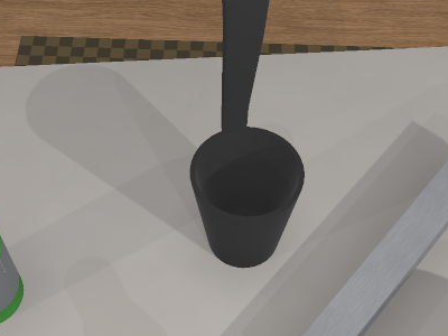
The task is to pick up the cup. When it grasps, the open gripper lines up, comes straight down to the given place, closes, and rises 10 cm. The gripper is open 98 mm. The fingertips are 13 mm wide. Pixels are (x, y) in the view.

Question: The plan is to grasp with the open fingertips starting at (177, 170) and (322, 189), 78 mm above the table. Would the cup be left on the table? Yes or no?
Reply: No
